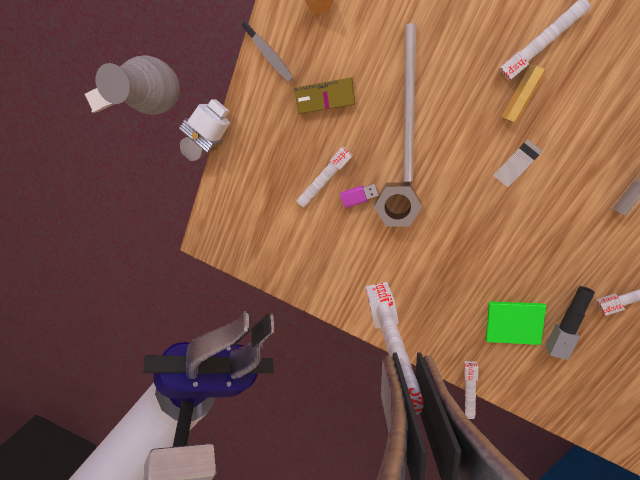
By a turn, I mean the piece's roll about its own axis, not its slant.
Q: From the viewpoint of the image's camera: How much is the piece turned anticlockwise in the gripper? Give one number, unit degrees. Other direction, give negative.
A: 12.5
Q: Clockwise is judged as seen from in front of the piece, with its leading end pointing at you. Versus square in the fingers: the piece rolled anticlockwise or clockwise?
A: clockwise
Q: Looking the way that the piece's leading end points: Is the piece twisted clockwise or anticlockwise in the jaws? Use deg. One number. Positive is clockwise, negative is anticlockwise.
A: -12.5
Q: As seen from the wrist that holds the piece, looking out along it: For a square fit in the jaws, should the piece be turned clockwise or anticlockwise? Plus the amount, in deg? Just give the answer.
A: 12.5° clockwise
